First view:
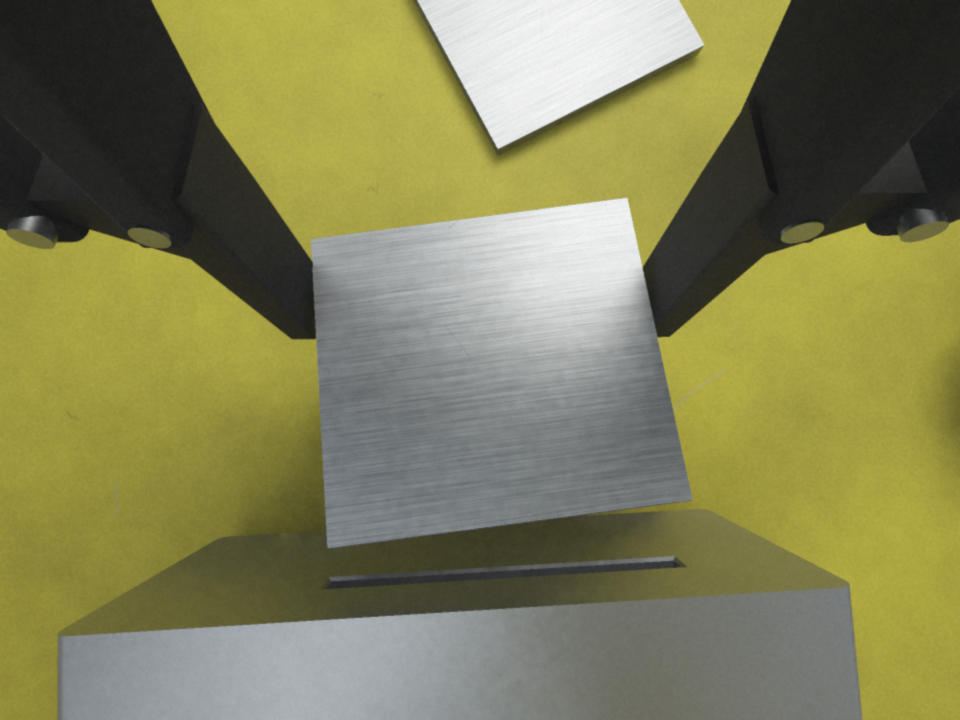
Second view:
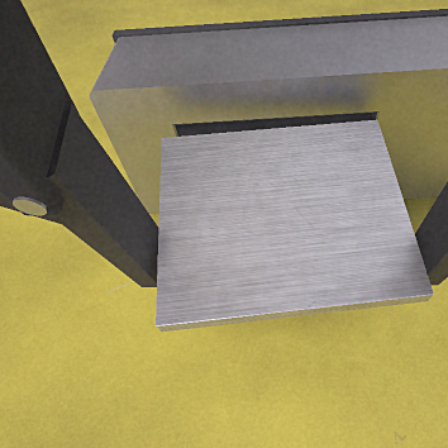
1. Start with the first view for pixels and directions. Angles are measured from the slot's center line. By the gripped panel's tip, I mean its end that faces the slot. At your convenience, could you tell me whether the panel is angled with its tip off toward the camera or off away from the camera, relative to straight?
Toward
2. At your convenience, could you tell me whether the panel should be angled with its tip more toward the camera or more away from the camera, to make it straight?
Away
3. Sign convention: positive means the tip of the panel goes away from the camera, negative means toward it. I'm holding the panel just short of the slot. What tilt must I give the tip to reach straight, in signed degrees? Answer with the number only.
8.9
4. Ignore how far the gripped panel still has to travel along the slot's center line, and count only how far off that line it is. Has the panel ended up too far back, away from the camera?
No
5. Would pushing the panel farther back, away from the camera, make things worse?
No
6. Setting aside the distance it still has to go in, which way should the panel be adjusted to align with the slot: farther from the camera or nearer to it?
Farther
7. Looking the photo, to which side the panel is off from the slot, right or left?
Right
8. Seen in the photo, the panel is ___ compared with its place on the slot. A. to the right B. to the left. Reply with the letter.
A
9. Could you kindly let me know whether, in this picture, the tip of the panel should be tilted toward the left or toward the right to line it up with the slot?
The tip should be tilted toward the left.
